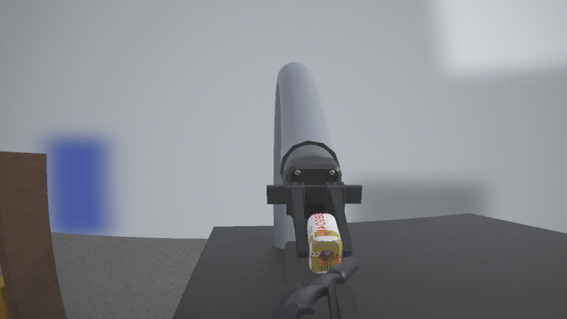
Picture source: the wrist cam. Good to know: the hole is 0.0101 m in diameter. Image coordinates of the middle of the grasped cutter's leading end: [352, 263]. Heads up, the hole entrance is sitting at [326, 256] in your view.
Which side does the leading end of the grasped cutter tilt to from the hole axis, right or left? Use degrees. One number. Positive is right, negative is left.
14
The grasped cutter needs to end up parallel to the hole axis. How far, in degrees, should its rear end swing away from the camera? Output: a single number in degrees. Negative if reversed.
28
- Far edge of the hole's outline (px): [328, 263]
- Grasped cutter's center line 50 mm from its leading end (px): [332, 280]
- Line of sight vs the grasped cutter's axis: 13°
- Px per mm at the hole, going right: 1.6
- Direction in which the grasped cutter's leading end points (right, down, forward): [0.35, 0.14, 0.92]
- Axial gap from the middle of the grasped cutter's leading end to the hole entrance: 10.1 mm
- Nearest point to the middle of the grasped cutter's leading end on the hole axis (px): [328, 265]
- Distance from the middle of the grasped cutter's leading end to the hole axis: 14.1 mm
